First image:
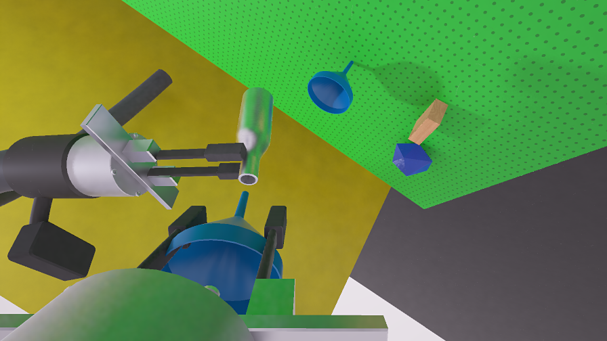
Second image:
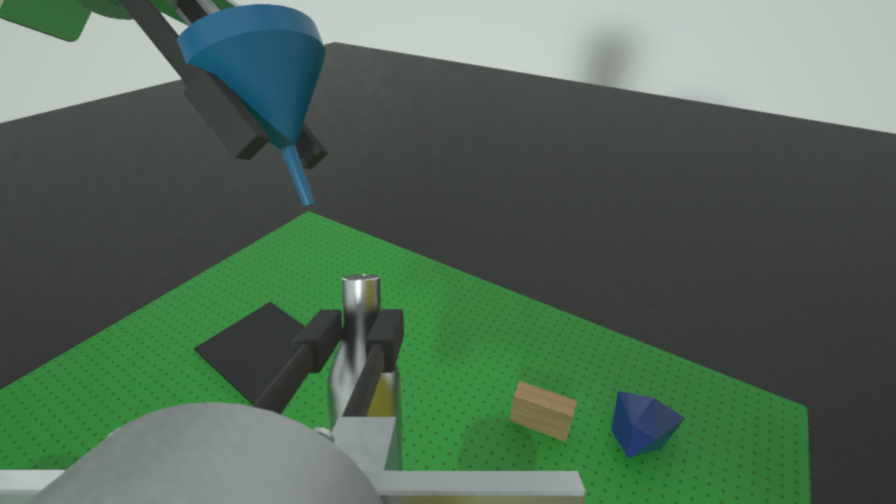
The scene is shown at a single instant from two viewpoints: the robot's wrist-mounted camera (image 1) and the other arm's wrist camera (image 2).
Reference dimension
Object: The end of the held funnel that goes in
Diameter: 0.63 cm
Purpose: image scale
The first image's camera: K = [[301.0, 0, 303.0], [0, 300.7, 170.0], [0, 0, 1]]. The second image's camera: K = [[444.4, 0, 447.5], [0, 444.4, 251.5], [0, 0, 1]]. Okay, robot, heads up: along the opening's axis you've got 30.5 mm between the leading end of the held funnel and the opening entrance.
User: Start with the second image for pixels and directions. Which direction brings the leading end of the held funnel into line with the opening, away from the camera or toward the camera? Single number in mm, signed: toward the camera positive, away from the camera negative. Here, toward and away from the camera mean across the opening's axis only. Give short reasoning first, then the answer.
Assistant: The second image: tip at (309, 205), opening at (361, 276)
The first image: tip at (245, 193), opening at (248, 179)
Let g be the gap along the axis, d the offset away from the second image's camera, and s the offset to the right in the second image
s ≈ -20.6 mm
In the second image it looks 32.2 mm out along the axis: 0.99 g + 0.14 d + 0.01 s = 32.2
In the first image it looks -0.7 mm across the axis (right is positive): 0.79 d + 0.61 s = -0.7
Solving: g = 30.6 mm, d = 15.0 mm
Answer: +15.0
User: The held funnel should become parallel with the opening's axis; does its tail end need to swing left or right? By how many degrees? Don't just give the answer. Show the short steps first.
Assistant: Tip at (309, 205)
50 mm back along its center line: (268, 96)
If it were straight, that would be at (304, 87)
The difference has a component of 37.8 px left
At about 2.46 px/mm, that's 37.8 / 2.46 = 15.4 mm
Its tail end leans asin(15.4 / 50) = 18° that way, so its tip points right
Answer: Right, 18 degrees
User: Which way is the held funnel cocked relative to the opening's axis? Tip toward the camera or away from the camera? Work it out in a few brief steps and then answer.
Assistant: If it were straight, the held funnel would be seen about 91° from end-on
It's seen about 99° from end-on
Its tail end leans 99 - 91 = 8° away from the camera, so its tip points toward the camera
Answer: Toward
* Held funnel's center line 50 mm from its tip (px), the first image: (230, 248)
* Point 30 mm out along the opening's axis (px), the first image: (244, 211)
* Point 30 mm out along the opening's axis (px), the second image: (359, 205)
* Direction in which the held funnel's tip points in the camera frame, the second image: [0.34, 0.94, 0.04]
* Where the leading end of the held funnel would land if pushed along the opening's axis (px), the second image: (312, 274)
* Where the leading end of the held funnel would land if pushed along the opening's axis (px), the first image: (249, 160)
